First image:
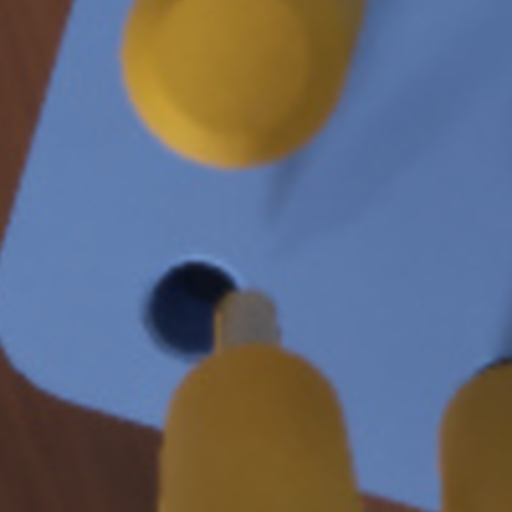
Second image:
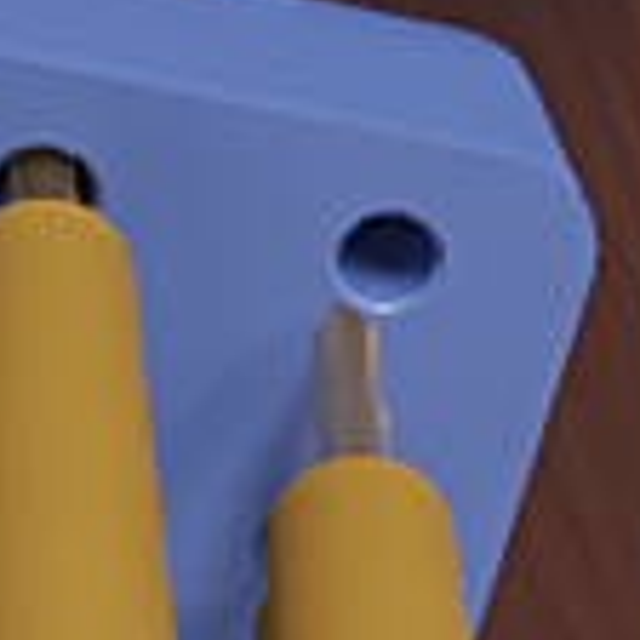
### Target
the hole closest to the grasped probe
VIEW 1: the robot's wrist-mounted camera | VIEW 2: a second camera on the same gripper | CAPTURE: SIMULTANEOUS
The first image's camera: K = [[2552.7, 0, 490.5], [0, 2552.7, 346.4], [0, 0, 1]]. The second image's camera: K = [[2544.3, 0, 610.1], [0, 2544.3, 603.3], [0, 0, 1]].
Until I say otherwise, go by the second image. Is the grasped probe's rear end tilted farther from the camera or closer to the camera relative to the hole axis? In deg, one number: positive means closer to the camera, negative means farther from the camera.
5

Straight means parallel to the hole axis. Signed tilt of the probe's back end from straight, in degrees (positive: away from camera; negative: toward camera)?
-5°

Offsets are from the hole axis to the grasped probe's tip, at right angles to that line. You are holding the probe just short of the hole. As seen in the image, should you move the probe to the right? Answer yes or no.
Yes

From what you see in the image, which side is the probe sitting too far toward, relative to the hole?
The left

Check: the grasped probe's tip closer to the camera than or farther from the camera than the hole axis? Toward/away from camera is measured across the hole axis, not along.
farther

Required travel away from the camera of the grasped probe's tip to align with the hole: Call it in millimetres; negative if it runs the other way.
-0.8

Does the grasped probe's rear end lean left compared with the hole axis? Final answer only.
yes

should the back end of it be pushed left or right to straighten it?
right
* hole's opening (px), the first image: [196, 309]
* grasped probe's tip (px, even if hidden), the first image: [245, 296]
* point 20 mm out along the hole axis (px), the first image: [174, 355]
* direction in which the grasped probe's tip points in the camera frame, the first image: [-0.11, -0.26, 0.96]
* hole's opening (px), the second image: [388, 261]
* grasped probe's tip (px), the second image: [340, 304]
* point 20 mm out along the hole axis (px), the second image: [425, 388]
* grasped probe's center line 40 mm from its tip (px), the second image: [361, 558]
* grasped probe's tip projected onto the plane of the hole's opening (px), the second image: [335, 285]
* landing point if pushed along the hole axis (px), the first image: [248, 289]
